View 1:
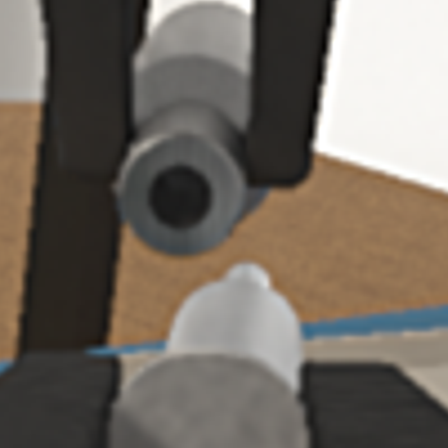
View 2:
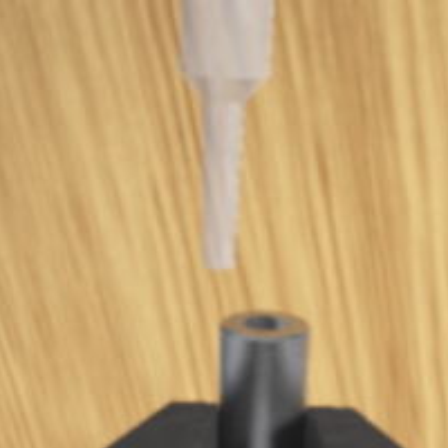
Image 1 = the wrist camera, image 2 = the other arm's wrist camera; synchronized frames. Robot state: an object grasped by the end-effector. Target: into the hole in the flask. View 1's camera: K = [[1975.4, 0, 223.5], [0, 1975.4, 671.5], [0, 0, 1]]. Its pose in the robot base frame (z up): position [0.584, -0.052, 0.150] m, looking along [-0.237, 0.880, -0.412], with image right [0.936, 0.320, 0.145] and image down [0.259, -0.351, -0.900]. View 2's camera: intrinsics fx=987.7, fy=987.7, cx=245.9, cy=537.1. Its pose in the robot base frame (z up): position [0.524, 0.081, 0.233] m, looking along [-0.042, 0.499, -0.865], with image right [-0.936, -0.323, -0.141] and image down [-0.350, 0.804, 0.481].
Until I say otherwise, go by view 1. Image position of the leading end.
(246, 285)

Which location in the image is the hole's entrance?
(180, 197)

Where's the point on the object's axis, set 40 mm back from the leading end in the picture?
(226, 403)

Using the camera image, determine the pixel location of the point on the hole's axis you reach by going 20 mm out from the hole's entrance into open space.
(169, 243)

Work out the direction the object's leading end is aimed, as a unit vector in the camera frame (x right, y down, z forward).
[0.05, -0.39, 0.92]

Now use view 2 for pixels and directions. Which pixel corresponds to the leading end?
(218, 265)

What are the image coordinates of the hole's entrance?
(265, 323)

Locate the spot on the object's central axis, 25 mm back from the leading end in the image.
(225, 47)

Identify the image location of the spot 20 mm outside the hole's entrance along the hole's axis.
(271, 152)

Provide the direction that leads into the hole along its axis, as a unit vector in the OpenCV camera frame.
[-0.03, 0.87, 0.50]

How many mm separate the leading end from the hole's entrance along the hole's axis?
5 mm

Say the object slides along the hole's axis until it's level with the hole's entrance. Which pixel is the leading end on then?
(217, 306)

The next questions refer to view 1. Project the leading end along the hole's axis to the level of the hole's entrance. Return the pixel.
(247, 272)

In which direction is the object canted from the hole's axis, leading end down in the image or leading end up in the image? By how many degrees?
down, 1 degree

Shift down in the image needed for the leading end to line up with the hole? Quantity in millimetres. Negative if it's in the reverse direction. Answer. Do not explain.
-7

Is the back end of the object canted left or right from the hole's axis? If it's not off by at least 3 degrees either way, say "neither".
neither

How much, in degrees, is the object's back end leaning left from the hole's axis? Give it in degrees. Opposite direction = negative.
+1
